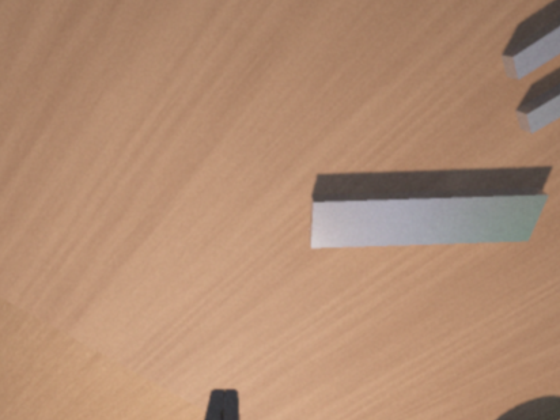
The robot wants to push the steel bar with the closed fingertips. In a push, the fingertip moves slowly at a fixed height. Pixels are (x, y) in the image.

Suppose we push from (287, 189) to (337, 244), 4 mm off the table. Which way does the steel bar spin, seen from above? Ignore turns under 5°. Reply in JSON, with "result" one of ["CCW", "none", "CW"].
{"result": "CCW"}
